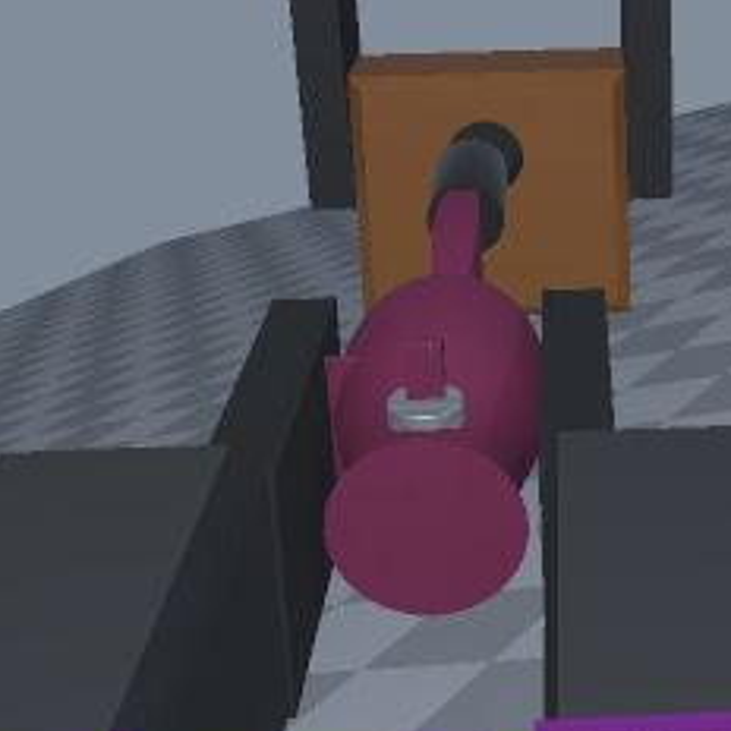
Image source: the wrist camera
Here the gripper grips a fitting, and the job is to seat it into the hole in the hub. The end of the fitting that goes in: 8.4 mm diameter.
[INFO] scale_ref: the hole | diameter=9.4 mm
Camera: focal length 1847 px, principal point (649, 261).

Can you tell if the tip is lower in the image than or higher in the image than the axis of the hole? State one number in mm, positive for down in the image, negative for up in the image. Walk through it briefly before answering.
Tip at (471, 171), hole at (485, 158)
Gap along the axis ≈ 12.2 mm
Pushed straight in, it lands at (476, 146)
Its miss has a component of 11.7 px up in the image
Scale that way ≈ 7.88 px/mm
Offset = 11.7 / 7.88 = 1.5 mm
So: -1.5
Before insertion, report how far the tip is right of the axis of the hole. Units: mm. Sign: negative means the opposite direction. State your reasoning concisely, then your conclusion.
Tip at (471, 171), hole at (485, 158)
Gap along the axis ≈ 12.2 mm
Pushed straight in, it lands at (476, 146)
Its miss has a component of 8.6 px left
Scale that way ≈ 8.13 px/mm
Offset = 8.6 / 8.13 = 1.1 mm
So: -1.1
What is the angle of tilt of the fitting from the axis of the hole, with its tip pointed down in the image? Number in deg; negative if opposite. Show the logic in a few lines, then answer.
Tip at (471, 171)
50 mm back along its center line: (447, 362)
If it were straight, that would be at (446, 308)
The difference has a component of 54.7 px down in the image
At about 10.29 px/mm, that's 54.7 / 10.29 = 5.3 mm
Its tail end leans asin(5.3 / 50) = 6° that way, so its tip points up in the image
So: -6
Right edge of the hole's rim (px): (523, 157)
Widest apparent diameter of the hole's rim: 76 px
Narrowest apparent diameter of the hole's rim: 73 px
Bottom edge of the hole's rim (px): (486, 194)
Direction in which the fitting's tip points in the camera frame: [-0.04, -0.40, 0.92]
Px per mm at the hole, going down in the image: 7.9
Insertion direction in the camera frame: [-0.05, -0.30, 0.95]
